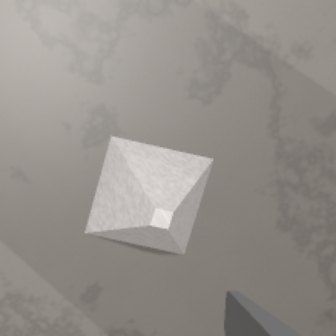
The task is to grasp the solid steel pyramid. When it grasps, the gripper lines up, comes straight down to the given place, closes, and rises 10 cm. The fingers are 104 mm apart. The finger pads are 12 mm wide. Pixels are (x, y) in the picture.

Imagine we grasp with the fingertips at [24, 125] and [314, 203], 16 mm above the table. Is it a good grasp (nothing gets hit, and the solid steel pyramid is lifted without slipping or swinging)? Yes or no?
No
